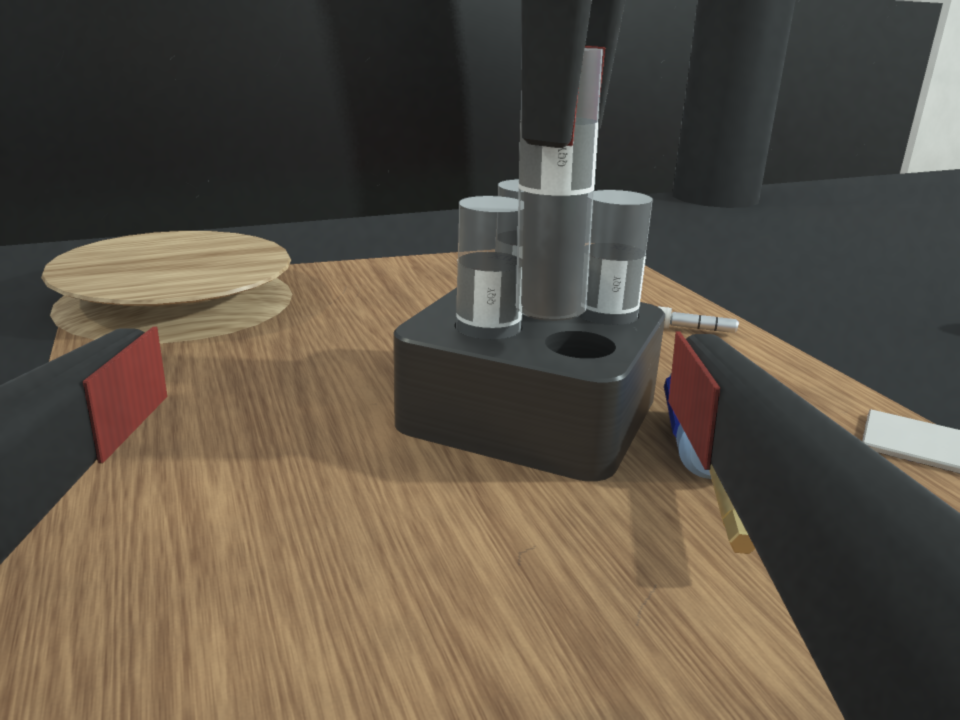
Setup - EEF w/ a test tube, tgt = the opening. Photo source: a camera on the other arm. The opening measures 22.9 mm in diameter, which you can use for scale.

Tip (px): (550, 309)
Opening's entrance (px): (580, 344)
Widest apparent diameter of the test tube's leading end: 63 px
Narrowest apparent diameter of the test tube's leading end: 21 px
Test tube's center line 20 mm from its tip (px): (553, 246)
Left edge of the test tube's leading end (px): (519, 308)
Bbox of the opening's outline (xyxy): [544, 330, 615, 358]
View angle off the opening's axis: 67°
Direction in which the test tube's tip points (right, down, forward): [-0.01, 0.92, 0.40]
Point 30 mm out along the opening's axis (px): (588, 254)
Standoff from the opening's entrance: 13.0 mm
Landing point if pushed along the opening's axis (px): (547, 348)
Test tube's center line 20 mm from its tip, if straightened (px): (555, 247)
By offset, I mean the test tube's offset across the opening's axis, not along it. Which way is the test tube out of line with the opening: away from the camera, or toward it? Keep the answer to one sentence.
It is out of line toward the camera.
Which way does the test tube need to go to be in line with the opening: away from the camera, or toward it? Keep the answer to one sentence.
It needs to go away from the camera.
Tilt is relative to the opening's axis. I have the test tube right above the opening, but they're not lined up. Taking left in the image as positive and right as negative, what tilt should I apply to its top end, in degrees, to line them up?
-2°
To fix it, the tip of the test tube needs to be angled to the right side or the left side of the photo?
It needs to be angled to the left side.
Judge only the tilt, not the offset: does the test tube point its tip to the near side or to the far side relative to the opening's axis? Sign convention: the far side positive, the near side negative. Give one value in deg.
-1
